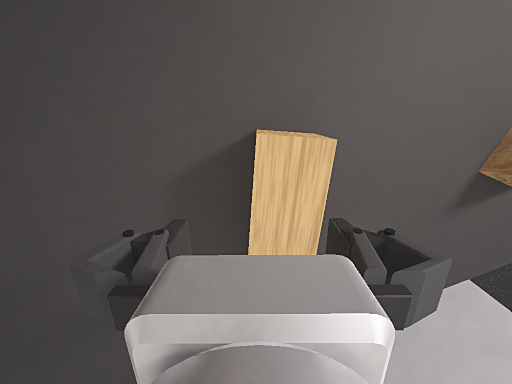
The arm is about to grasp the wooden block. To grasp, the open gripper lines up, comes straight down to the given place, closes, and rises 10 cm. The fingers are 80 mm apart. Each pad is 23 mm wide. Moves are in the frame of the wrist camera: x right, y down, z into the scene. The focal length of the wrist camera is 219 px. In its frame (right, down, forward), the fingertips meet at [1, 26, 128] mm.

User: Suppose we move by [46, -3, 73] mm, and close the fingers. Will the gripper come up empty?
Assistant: Yes
